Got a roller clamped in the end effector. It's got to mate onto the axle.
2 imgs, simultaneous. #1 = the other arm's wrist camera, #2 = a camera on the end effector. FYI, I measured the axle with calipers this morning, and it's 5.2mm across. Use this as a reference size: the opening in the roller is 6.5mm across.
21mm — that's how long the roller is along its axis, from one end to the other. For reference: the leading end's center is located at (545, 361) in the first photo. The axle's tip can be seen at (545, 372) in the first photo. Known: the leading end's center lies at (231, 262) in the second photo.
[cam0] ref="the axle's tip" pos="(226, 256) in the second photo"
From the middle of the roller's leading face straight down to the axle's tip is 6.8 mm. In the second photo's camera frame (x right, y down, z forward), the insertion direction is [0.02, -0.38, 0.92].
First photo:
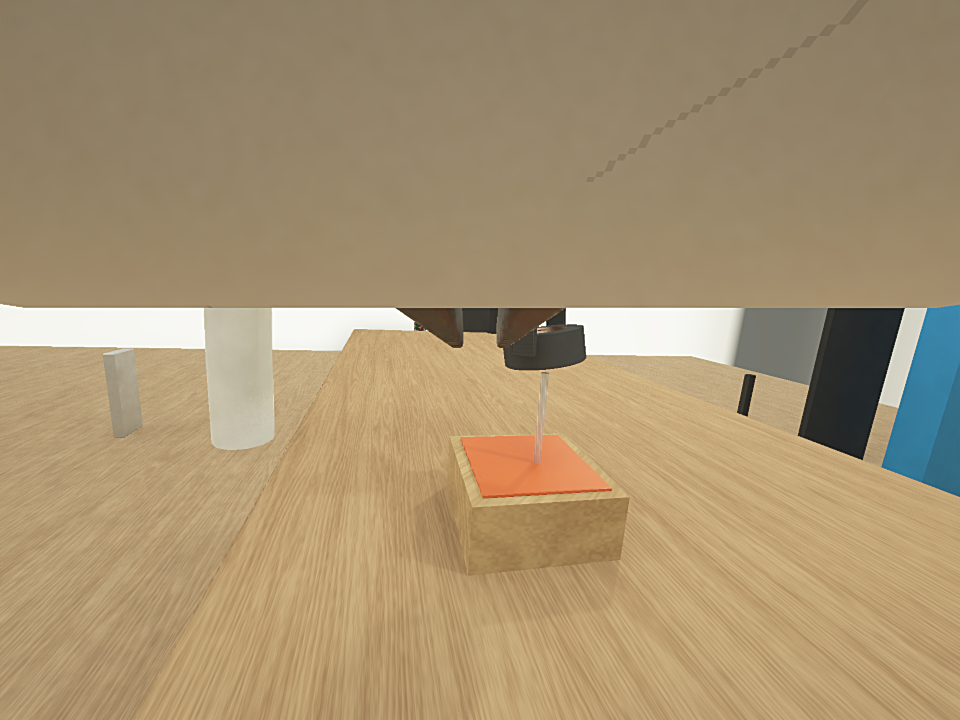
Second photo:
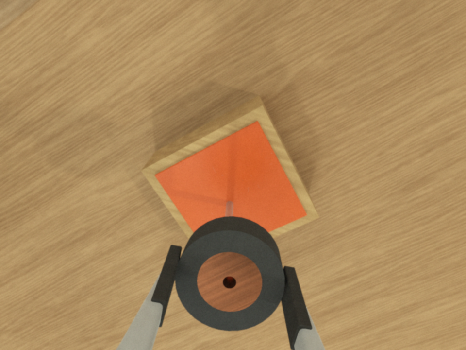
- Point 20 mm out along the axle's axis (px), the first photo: (548, 342)
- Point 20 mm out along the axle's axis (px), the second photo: (224, 280)
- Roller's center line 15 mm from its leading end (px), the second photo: (230, 276)
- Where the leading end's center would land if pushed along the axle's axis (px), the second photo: (232, 254)
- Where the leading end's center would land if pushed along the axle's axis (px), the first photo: (544, 371)
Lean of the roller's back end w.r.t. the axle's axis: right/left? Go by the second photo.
Left
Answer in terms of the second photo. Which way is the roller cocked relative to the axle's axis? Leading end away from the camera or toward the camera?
Away
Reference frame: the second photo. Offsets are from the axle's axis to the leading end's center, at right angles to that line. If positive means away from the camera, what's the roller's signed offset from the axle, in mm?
-1.3 mm
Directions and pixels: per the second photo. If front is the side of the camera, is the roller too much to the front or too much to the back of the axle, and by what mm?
Too much to the front, 1.3 mm.
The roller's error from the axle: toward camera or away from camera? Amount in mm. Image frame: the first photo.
Away from camera, 3.3 mm.
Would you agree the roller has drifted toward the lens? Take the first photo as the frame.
No
